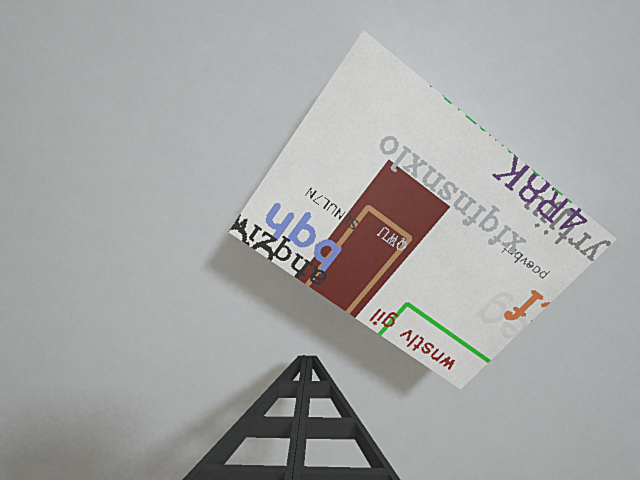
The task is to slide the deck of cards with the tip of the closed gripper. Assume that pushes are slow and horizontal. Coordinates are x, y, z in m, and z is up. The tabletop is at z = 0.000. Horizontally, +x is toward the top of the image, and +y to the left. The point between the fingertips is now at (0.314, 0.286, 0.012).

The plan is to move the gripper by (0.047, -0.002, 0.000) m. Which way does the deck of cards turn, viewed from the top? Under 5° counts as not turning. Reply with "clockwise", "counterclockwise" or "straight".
clockwise

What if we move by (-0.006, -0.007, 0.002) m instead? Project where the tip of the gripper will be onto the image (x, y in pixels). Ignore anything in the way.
(326, 377)

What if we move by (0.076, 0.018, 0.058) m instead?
(164, 173)
